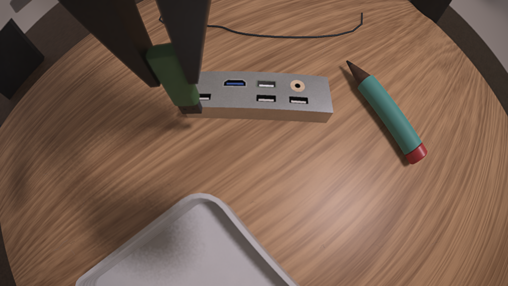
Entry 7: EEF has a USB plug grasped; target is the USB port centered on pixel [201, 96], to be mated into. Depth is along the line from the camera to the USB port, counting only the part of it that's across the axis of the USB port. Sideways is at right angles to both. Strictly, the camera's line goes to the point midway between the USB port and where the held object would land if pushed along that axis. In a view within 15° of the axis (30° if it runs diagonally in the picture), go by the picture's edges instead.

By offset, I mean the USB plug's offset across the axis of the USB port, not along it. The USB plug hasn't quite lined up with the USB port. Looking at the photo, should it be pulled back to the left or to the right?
It should be pulled back to the right.
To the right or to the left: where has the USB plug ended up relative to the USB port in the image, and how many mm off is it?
To the left, 9 mm
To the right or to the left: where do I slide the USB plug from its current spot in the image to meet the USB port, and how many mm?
To the right, 9 mm
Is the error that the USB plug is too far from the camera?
No
